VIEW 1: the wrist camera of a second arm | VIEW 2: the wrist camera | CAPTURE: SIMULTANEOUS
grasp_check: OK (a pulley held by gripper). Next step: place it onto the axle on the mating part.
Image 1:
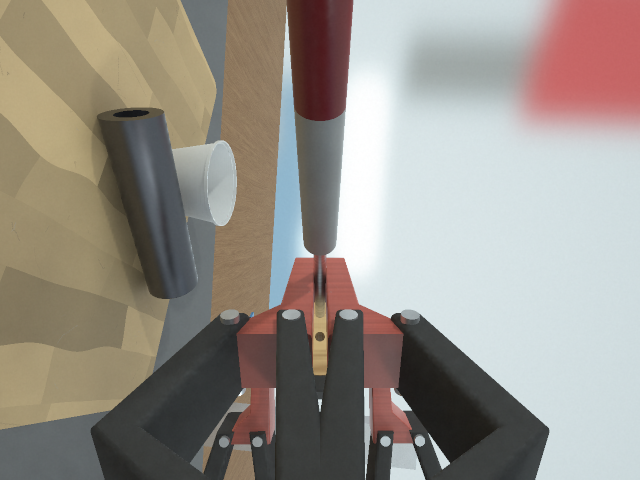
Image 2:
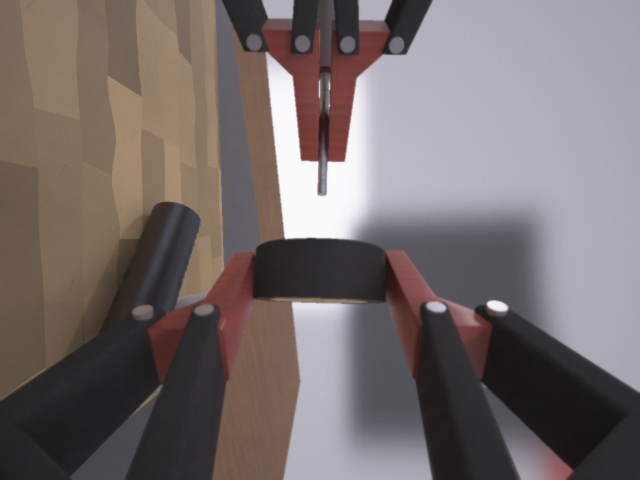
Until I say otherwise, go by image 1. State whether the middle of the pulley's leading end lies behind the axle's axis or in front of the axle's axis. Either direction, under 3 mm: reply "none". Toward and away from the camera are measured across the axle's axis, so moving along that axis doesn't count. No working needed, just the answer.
none
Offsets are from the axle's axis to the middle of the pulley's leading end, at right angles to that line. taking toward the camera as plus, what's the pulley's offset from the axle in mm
+2 mm
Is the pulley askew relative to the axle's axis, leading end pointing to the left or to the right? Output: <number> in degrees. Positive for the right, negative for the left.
0
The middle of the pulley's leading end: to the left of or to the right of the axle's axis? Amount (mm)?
0 mm
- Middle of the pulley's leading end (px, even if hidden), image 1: (319, 336)
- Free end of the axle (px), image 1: (319, 313)
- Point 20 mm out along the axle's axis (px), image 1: (319, 330)
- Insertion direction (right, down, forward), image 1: [0.00, -0.55, -0.83]
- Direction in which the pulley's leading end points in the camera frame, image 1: [0.00, -0.55, -0.84]
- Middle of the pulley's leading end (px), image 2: (320, 250)
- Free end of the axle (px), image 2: (322, 194)
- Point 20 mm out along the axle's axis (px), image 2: (320, 245)
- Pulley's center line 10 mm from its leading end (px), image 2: (319, 277)
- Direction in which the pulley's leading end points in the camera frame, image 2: [0.03, -0.98, 0.21]
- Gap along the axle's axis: 22 mm
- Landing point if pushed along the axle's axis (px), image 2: (322, 192)
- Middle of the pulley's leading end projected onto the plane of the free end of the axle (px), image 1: (319, 318)
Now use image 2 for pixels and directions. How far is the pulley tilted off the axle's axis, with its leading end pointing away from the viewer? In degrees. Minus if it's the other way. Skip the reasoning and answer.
0
